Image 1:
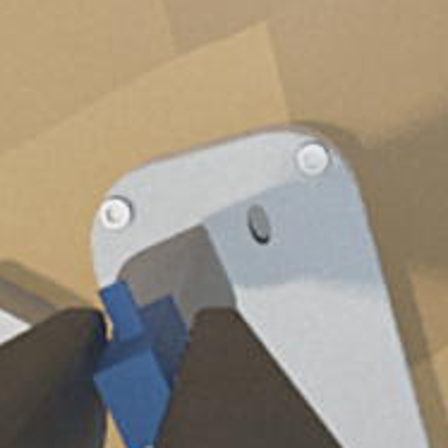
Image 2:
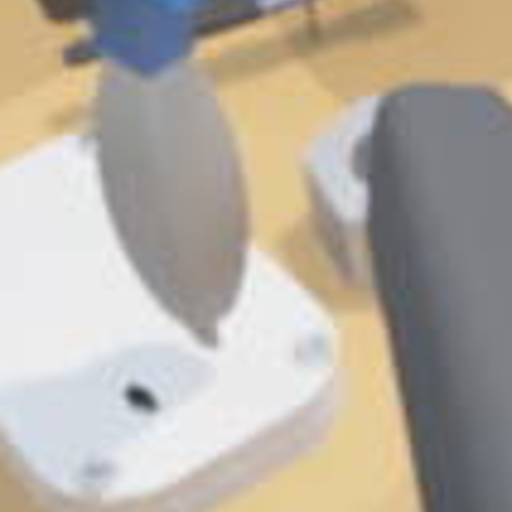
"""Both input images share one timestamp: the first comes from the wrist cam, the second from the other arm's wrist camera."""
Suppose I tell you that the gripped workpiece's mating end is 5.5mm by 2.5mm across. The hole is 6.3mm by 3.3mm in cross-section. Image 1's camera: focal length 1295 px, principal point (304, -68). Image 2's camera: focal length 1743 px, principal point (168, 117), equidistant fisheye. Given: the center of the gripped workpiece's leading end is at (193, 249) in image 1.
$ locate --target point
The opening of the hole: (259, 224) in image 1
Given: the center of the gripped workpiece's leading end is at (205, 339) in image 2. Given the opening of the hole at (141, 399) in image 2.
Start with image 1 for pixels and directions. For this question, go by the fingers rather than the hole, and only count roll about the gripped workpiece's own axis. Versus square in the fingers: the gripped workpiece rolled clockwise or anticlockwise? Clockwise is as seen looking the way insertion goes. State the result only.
Anticlockwise
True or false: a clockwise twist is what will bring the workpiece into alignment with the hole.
True
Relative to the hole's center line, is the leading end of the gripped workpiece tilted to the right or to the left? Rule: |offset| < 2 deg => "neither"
neither
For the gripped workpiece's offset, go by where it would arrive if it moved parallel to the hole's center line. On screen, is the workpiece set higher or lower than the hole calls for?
lower
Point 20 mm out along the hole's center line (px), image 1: (254, 257)
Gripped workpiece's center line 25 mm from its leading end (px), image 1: (177, 296)
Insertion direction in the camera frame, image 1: [0.00, 0.00, 1.00]
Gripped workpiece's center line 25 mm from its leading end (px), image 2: (173, 185)
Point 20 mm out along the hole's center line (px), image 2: (111, 283)
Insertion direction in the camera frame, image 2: [0.16, 0.77, 0.61]
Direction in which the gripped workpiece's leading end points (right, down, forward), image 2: [0.16, 0.77, 0.61]
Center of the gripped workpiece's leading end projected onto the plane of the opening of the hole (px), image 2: (209, 359)
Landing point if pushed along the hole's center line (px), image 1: (195, 243)
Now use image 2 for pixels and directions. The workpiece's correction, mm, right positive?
-9 mm
